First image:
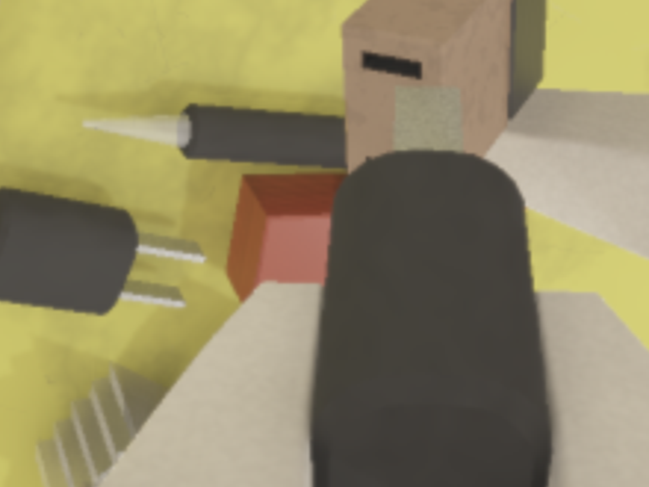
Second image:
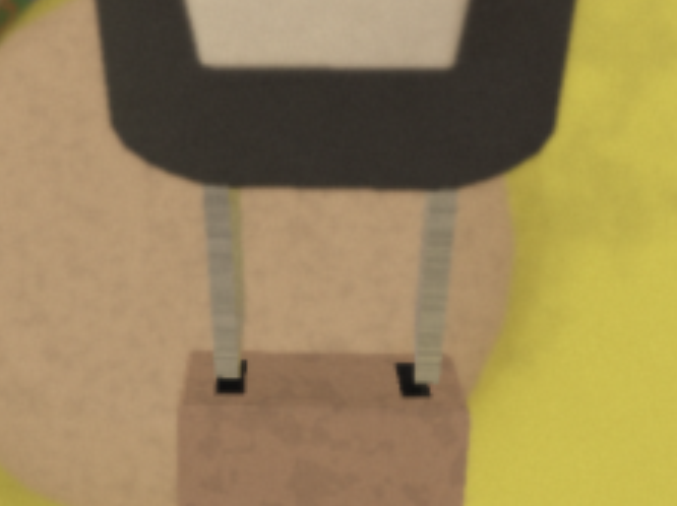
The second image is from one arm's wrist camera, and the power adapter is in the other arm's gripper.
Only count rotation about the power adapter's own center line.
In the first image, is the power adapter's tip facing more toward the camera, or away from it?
Away
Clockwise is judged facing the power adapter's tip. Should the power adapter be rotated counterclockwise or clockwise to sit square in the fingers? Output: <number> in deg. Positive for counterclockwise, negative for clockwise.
0
